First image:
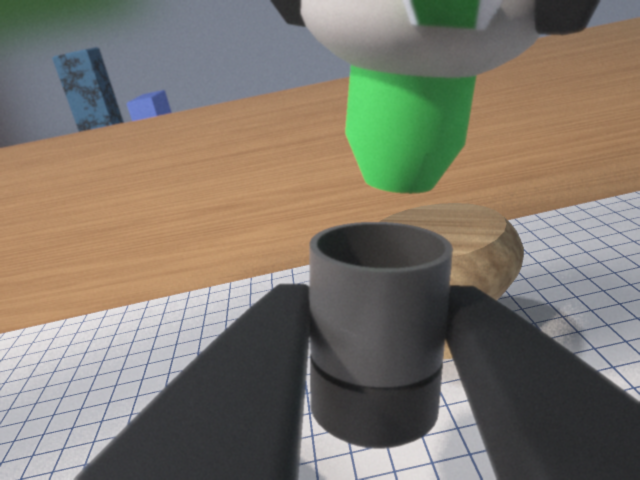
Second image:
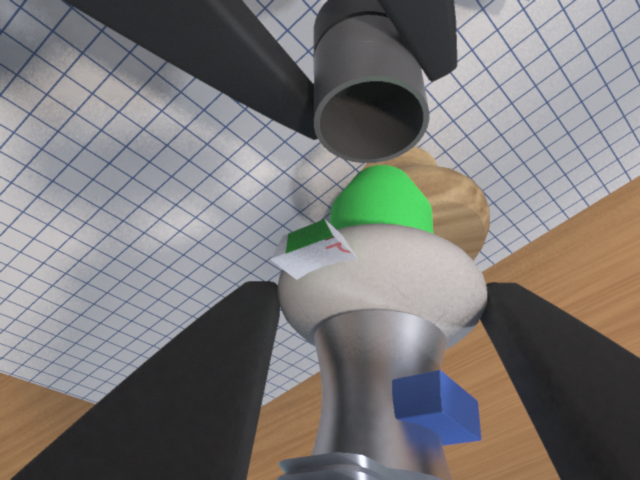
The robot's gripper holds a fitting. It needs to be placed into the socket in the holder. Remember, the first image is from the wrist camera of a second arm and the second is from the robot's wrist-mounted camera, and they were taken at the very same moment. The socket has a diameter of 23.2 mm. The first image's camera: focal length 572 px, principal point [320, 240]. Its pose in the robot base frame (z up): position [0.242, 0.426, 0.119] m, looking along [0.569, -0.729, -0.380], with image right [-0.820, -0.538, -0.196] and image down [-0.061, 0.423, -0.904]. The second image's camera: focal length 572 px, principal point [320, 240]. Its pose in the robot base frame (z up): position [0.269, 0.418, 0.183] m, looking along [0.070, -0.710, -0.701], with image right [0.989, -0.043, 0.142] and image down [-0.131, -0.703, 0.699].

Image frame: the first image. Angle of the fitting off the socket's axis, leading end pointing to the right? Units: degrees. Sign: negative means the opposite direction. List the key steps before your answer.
Leading end at [399, 182]
30 mm back along its center line: [419, 16]
If it were straight, that would be at [407, 16]
The difference has a component of 12.0 px to the right
At about 5.79 px/mm, that's 12.0 / 5.79 = 2.1 mm
Its rear end leans asin(2.1 / 30) = 4° that way, so its leading end points to the left
=> -4
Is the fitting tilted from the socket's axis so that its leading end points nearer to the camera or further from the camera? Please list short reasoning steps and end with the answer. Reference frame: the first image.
If it were straight, the fitting would be seen about 76° from end-on
It's seen about 73° from end-on
Its rear end leans 76 - 73 = 3° nearer to the camera, so its leading end points further from the camera
=> Further
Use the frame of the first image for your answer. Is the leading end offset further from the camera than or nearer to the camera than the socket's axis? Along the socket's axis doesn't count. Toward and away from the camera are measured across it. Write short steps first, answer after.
The first image: leading end at [399, 182], socket at [380, 243]
The second image: leading end at [381, 185], socket at [371, 123]
Let g be the gap along the axis, d the offset away from the first image's camera, and s the offset to the right in the first image
s ≈ 3.0 mm
In the first image it looks 12.0 mm out along the axis: 0.94 g + 0.35 d - 0.01 s = 12.0
In the second image it looks 14.3 mm out along the axis: 0.68 g + 0.69 d + 0.25 s = 14.3
Solving: g = 8.7 mm, d = 11.1 mm
=> Further
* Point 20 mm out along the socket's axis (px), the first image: [384, 133]
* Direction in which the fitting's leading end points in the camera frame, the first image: [-0.06, 0.92, 0.39]
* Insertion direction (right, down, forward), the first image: [0.00, 0.94, 0.34]
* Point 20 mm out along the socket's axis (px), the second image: [377, 190]
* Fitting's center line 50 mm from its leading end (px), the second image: [378, 393]
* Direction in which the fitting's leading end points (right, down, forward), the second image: [0.07, -0.80, 0.59]
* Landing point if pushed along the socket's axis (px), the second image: [378, 157]
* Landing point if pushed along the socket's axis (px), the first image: [397, 225]
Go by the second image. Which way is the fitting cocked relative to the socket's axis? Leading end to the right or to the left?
Right
